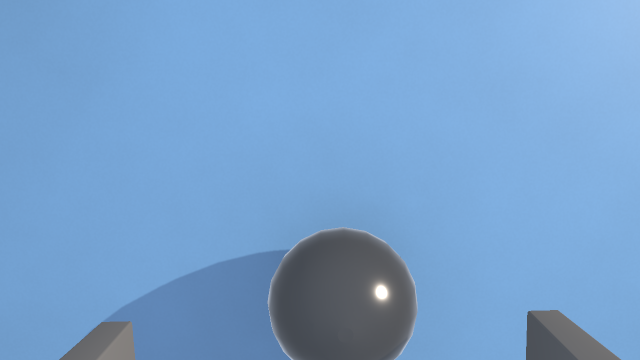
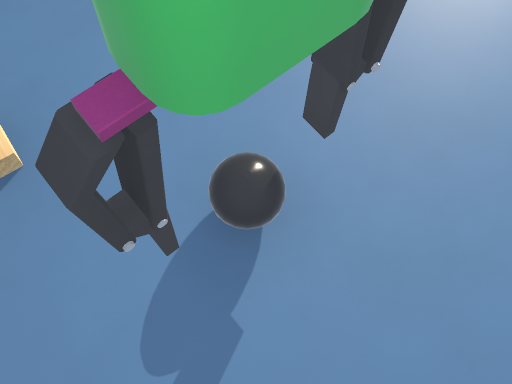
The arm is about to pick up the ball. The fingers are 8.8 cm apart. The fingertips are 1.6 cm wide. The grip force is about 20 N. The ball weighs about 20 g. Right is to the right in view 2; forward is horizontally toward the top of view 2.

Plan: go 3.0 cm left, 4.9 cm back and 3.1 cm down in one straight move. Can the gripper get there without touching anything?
No.
